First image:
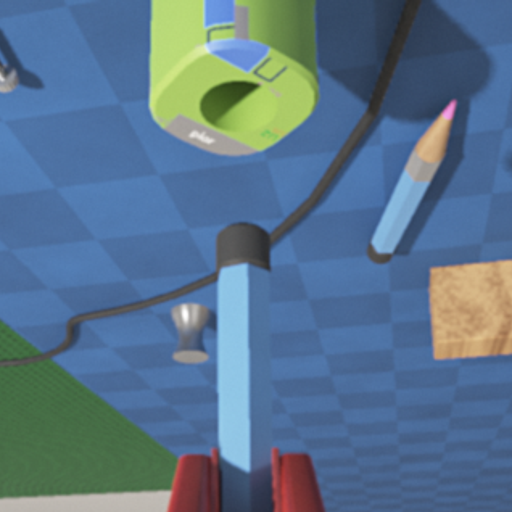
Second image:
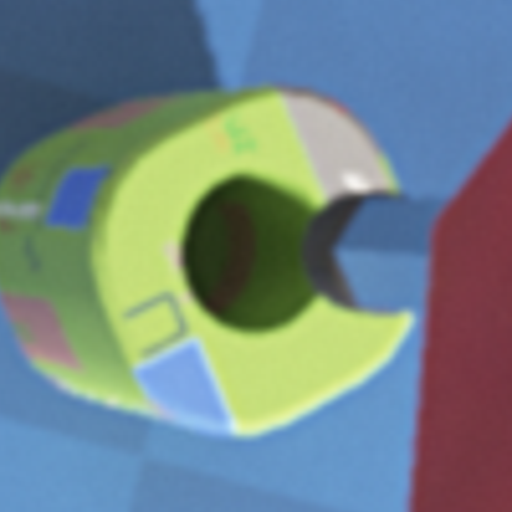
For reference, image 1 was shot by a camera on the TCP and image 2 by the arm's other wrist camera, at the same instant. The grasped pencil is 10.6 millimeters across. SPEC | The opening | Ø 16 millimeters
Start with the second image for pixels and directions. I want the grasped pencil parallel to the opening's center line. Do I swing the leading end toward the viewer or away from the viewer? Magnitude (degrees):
0.0°
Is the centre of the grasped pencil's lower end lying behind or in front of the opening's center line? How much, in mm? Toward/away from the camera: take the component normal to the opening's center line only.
0.5 mm in front
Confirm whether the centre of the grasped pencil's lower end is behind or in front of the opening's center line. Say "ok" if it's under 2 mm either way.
ok
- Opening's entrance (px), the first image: (238, 107)
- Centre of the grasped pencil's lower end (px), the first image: (243, 233)
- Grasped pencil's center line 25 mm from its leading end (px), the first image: (244, 353)
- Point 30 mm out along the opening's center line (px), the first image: (239, 240)
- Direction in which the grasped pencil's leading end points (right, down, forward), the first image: [-0.01, -0.97, 0.25]
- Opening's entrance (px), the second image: (255, 251)
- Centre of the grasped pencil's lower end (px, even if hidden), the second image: (354, 251)
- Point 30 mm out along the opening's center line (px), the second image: (365, 259)
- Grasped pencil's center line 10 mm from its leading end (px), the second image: (396, 254)
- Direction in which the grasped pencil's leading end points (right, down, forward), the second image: [-0.32, 0.22, 0.92]
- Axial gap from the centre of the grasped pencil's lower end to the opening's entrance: 28.3 mm
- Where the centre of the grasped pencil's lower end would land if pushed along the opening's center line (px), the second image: (251, 244)
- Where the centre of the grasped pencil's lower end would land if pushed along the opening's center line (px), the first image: (241, 108)
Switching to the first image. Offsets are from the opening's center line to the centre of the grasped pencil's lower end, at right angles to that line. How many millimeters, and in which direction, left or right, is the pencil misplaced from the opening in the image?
0.7 mm, right
